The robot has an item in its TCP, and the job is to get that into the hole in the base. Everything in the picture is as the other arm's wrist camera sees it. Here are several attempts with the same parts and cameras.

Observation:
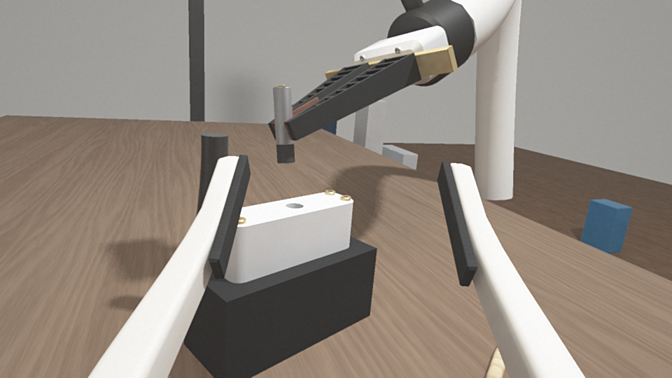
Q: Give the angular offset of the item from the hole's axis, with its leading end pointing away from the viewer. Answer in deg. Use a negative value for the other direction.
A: -8
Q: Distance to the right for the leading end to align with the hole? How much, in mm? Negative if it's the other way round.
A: +6.2
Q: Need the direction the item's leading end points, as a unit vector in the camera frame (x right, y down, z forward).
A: [0.04, 0.99, 0.13]

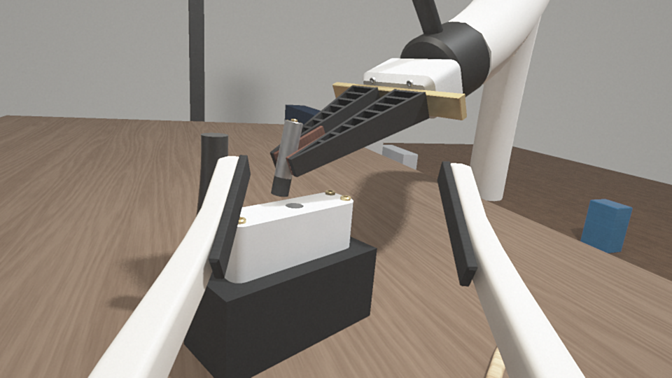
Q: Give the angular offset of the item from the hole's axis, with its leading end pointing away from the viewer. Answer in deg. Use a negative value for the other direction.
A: -6
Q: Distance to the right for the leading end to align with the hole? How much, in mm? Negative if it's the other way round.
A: +9.2
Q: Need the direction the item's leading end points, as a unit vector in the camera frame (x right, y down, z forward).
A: [-0.21, 0.97, 0.14]

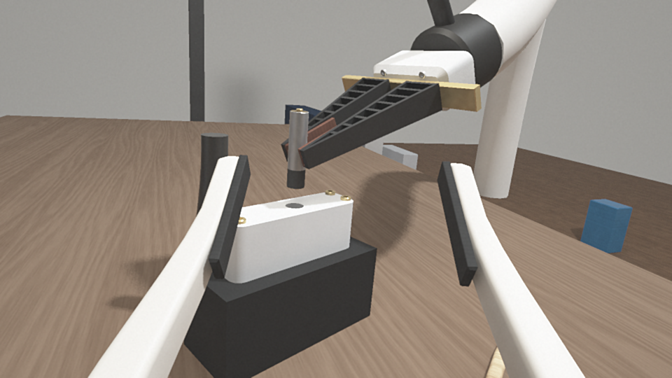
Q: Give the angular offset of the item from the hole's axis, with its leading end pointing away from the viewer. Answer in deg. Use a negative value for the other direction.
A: 0
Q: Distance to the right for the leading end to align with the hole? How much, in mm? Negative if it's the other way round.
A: 0.0
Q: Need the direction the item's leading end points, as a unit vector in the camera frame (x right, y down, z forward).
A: [-0.08, 0.96, 0.25]
